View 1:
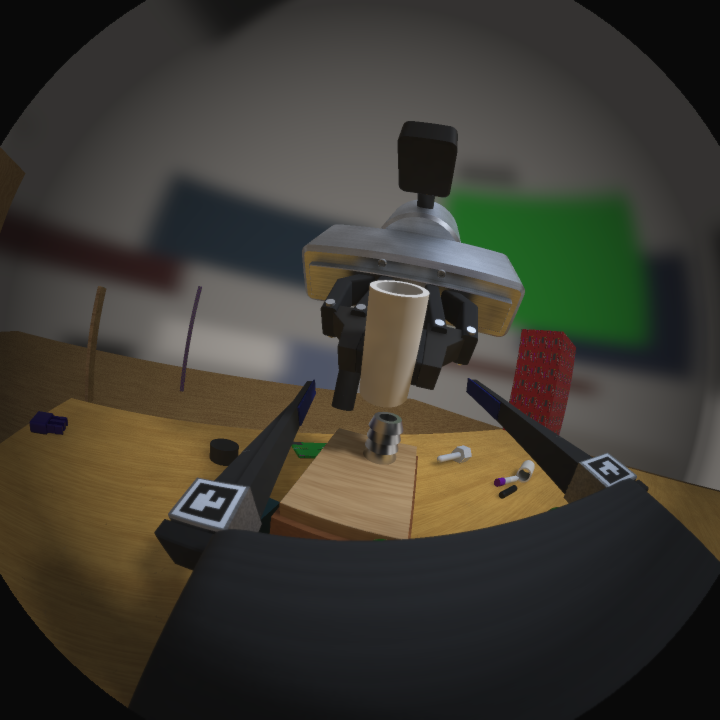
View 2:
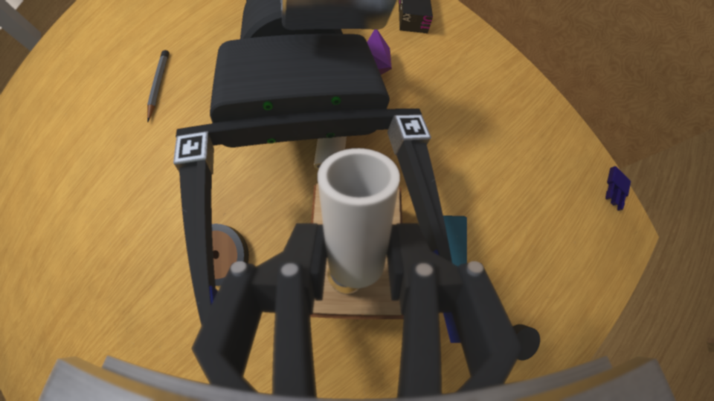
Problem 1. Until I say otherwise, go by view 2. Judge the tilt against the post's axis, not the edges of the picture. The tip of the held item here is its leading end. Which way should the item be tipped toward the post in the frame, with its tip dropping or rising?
rising
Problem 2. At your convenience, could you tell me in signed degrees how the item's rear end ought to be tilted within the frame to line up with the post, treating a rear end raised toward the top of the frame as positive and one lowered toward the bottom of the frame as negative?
-20°
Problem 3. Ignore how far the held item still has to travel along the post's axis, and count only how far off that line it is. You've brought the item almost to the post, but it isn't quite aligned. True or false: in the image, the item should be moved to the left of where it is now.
True
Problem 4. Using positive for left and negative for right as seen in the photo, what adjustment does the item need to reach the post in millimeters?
+4.3 mm
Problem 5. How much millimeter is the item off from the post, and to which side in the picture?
4.3 mm to the right
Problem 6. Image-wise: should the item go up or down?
Down
